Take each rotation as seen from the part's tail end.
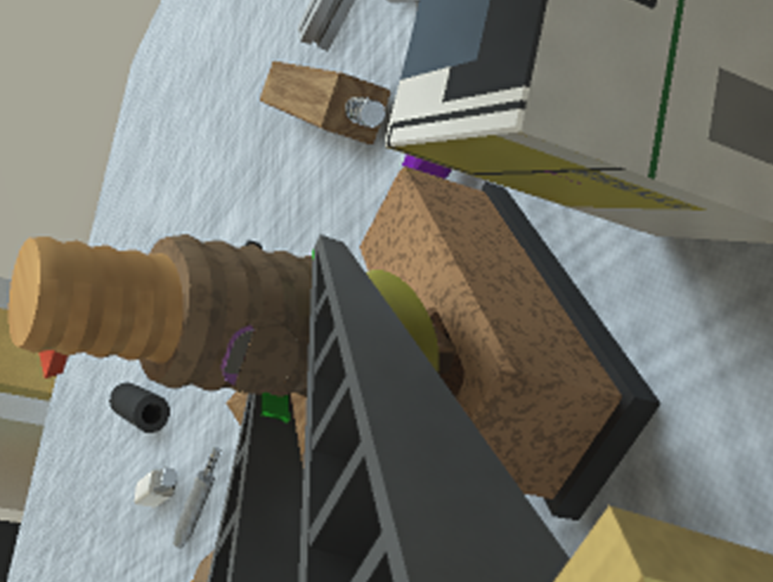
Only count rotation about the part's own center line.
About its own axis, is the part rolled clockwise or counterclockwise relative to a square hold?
Counterclockwise
